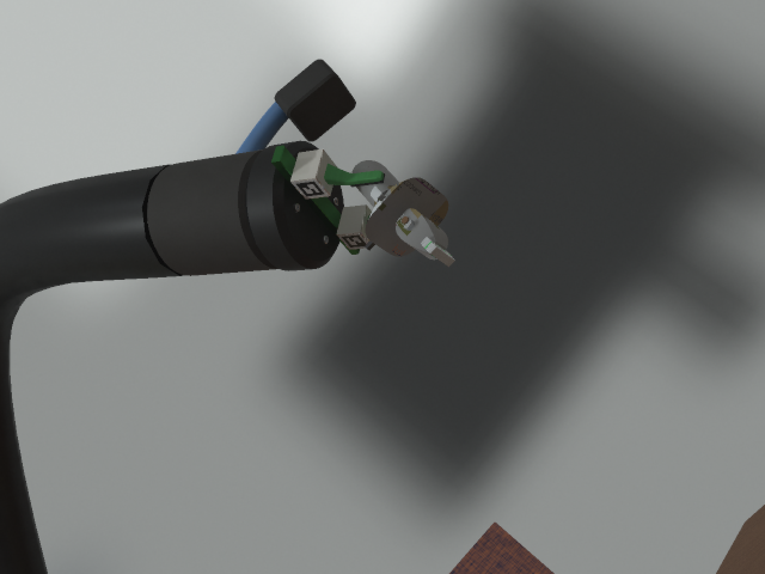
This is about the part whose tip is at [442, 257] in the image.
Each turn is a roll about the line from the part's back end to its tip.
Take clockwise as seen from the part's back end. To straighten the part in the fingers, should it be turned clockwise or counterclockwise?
Counterclockwise
